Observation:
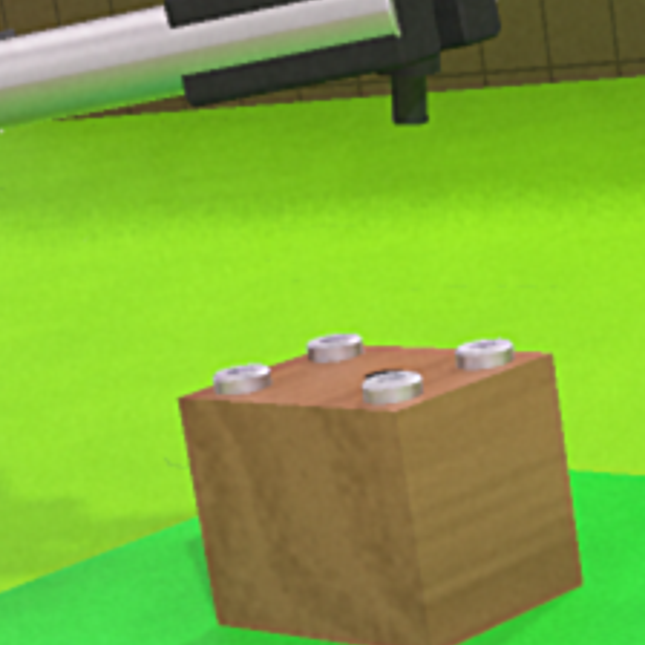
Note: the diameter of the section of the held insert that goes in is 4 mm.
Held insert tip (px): (410, 123)
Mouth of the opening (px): (383, 374)
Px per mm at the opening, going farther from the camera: 1.8
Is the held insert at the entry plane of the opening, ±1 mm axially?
No
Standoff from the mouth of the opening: 0.028 m
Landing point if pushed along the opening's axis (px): (445, 365)
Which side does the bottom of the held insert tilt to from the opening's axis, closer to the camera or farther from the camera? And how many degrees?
Farther, 1°
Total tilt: 6°
